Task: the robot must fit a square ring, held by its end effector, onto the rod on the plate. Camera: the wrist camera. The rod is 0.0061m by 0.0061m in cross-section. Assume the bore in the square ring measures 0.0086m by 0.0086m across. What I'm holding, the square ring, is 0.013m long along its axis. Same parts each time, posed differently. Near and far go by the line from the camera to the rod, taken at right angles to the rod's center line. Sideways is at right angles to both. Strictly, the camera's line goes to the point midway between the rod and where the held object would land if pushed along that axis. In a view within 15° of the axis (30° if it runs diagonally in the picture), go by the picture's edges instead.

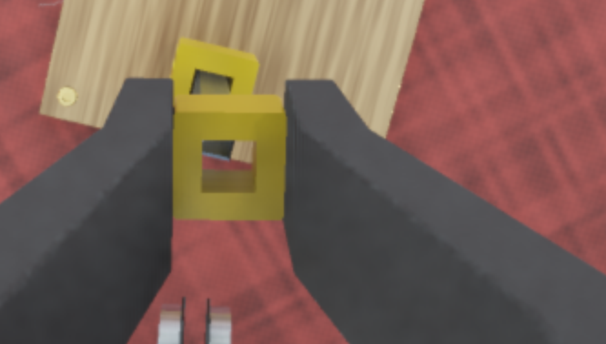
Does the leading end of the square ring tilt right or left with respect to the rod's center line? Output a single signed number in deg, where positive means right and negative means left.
0.7
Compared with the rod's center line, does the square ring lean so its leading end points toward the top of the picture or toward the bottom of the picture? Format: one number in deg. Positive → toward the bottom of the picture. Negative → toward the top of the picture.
-3.5

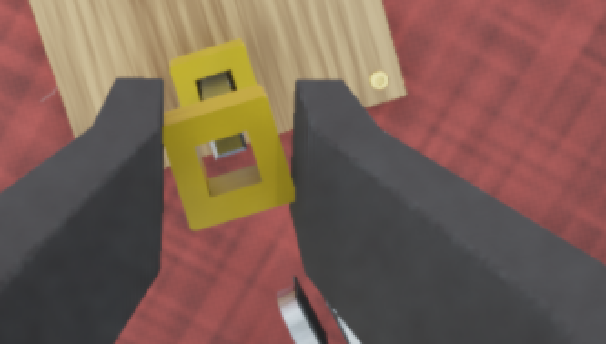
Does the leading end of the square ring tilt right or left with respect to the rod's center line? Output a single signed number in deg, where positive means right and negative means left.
0.0
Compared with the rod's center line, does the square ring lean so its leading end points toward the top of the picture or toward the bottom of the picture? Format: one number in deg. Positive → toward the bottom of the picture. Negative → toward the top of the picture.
0.0

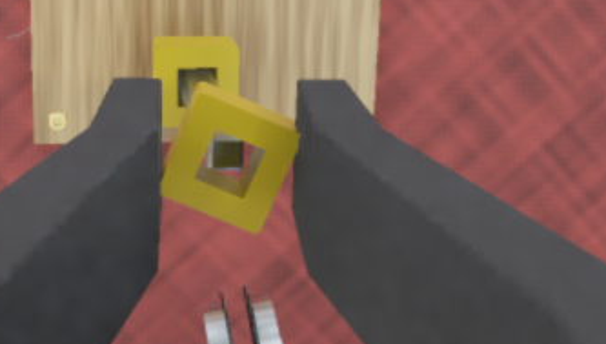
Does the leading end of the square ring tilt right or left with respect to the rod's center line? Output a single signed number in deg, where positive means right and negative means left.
2.8
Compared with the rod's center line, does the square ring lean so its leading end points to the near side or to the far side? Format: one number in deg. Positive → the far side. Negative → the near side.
5.4

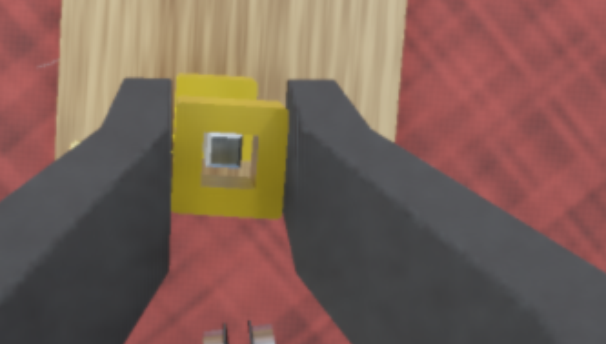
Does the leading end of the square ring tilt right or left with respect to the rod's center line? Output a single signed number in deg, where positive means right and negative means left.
0.0
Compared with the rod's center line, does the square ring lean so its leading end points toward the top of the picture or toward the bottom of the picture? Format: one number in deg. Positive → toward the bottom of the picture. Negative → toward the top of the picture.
0.0

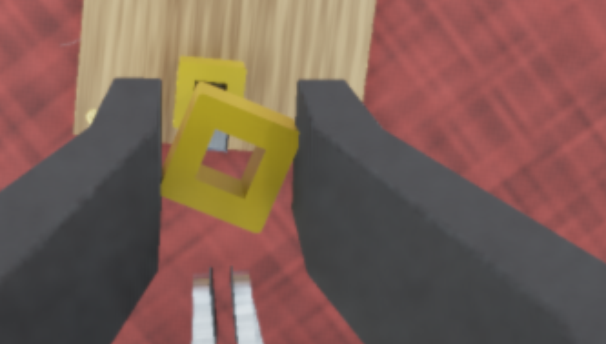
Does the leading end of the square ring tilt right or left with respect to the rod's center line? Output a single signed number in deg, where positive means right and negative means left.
0.0
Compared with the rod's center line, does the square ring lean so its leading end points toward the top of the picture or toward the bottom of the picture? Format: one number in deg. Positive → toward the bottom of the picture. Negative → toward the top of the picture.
0.0
